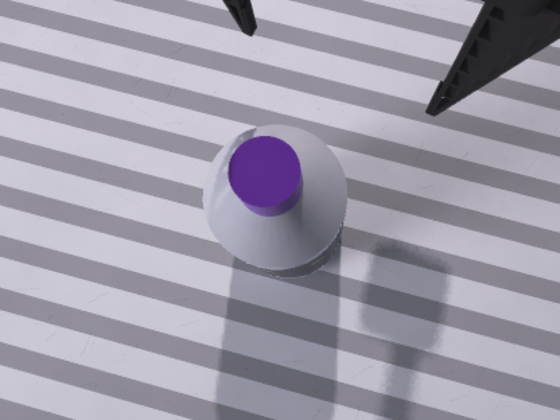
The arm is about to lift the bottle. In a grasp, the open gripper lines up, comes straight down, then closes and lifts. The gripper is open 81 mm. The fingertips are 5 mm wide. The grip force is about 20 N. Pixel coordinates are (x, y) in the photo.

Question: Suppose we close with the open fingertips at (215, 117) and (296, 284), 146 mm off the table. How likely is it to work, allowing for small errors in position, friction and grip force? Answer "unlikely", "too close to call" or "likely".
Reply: too close to call
